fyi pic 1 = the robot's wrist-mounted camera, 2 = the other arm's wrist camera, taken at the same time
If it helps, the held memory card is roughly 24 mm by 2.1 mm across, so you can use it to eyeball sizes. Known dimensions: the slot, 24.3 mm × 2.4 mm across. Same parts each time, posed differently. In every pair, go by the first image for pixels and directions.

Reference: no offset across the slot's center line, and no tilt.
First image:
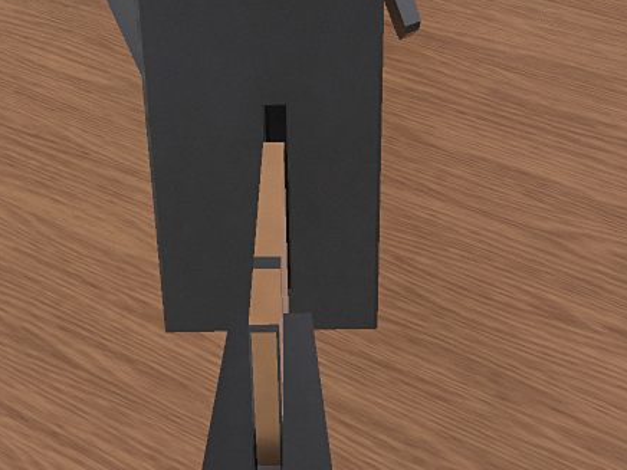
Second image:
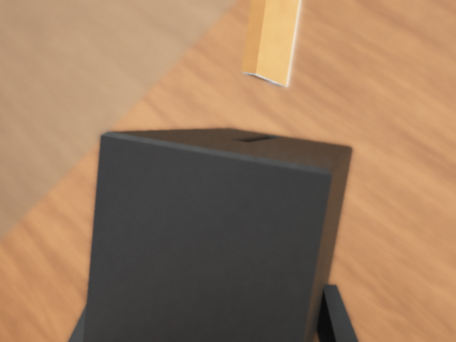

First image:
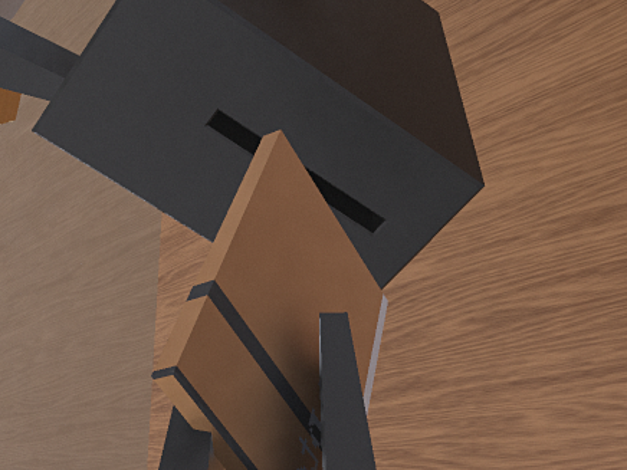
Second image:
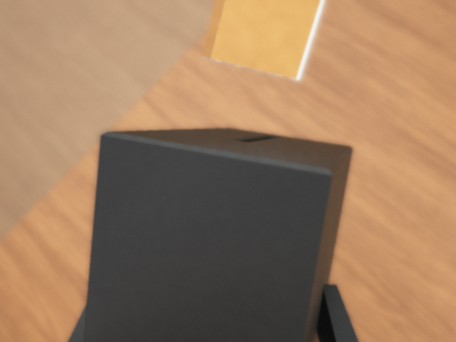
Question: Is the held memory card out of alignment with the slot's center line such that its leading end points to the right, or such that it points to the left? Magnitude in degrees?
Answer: right, 9°

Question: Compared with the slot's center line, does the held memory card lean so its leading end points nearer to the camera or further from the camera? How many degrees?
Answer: nearer, 6°

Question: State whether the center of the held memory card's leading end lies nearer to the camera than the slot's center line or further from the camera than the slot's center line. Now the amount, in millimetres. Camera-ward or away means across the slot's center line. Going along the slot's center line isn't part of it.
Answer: nearer, 1.3 mm

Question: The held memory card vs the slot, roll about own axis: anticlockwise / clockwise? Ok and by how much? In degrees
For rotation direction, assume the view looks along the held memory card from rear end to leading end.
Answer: clockwise, 25°

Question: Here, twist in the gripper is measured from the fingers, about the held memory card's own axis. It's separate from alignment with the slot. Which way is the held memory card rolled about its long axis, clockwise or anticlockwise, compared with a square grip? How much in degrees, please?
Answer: anticlockwise, 29°
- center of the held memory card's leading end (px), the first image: (328, 221)
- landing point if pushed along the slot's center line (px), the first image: (331, 168)
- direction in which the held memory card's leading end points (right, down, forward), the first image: [0.22, -0.52, 0.83]
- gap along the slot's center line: 11.3 mm

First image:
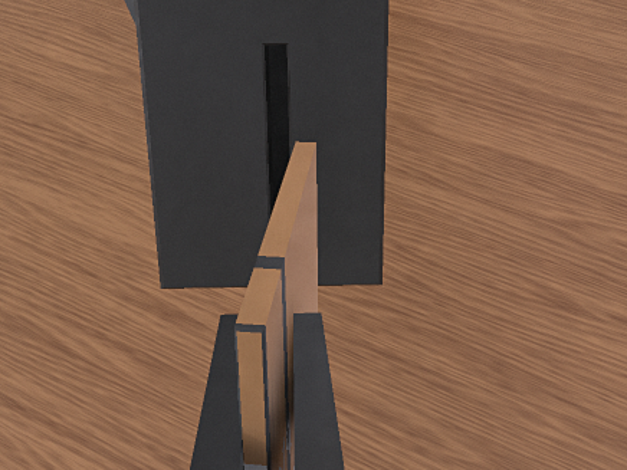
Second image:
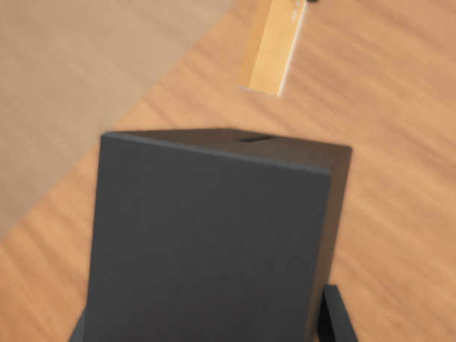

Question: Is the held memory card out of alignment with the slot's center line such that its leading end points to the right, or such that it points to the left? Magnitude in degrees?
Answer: right, 8°

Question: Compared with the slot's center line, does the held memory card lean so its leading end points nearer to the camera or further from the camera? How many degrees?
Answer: 0°

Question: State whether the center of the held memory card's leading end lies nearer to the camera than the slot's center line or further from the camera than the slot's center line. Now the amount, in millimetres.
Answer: further, 7.7 mm

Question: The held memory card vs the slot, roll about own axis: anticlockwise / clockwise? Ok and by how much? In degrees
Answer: 0°

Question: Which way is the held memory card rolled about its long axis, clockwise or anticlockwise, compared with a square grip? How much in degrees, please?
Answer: 0°
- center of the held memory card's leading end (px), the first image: (307, 243)
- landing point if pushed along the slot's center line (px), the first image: (306, 209)
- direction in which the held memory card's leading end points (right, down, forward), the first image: [0.13, -0.38, 0.92]
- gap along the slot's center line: 7.8 mm

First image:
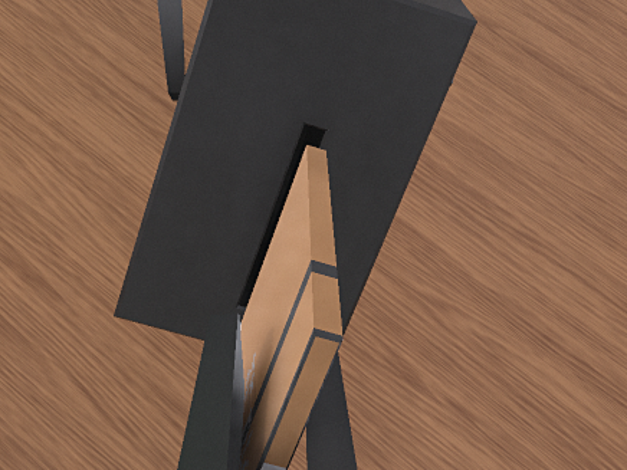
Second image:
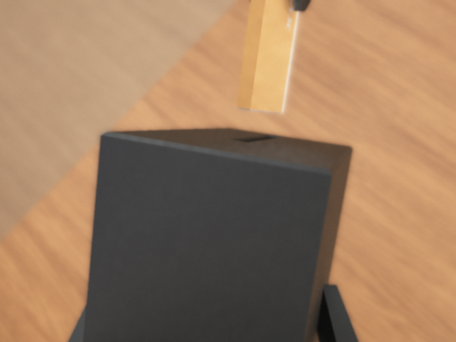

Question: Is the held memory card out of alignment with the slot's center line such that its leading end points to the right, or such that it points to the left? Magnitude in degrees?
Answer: 0°

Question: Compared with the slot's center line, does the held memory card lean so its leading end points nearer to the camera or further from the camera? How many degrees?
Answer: 0°

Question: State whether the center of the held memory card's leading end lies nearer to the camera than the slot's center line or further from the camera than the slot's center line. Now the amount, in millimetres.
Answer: 0.0 mm

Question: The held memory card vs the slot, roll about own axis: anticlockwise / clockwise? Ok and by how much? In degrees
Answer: 0°

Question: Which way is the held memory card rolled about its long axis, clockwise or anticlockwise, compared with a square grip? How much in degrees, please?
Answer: clockwise, 20°
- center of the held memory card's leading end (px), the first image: (280, 243)
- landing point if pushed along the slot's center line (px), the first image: (280, 223)
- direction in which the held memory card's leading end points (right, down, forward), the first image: [0.00, -0.38, 0.93]
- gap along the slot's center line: 4.5 mm

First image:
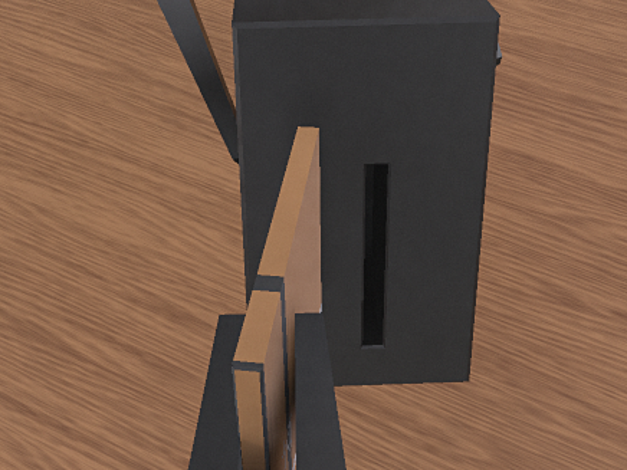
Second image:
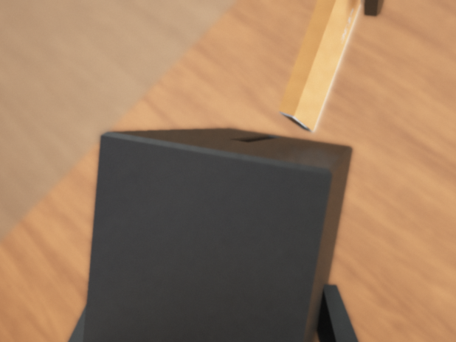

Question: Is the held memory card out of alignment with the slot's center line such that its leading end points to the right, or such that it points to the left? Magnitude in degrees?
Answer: right, 11°

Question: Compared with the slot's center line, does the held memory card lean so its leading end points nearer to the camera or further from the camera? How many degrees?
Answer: nearer, 5°

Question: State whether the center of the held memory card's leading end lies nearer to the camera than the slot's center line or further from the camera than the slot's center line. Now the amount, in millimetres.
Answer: nearer, 8.2 mm

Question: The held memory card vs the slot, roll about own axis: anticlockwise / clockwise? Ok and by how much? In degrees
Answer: 0°

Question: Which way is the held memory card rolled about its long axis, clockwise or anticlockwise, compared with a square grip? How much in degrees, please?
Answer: 0°
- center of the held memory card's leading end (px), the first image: (310, 223)
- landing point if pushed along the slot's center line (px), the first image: (309, 207)
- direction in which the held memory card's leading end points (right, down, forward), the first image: [0.14, -0.51, 0.85]
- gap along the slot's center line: 3.4 mm

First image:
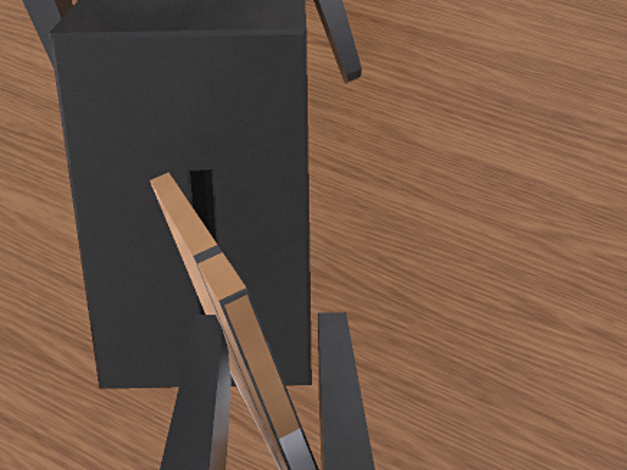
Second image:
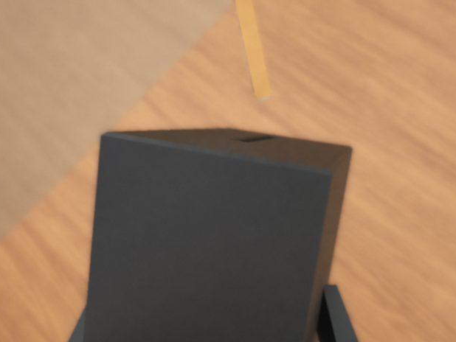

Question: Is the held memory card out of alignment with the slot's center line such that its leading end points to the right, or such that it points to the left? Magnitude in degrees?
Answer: left, 16°

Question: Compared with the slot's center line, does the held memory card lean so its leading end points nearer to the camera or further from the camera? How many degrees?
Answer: further, 14°

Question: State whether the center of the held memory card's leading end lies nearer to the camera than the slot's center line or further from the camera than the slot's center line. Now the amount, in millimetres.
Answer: nearer, 3.5 mm

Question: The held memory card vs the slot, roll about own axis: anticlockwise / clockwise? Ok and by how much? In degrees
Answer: anticlockwise, 16°

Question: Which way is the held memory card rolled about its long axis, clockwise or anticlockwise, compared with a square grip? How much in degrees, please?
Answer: anticlockwise, 18°
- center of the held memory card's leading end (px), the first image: (199, 273)
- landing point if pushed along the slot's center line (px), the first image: (205, 238)
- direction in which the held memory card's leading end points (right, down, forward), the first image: [-0.31, -0.20, 0.93]
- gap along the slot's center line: 7.2 mm
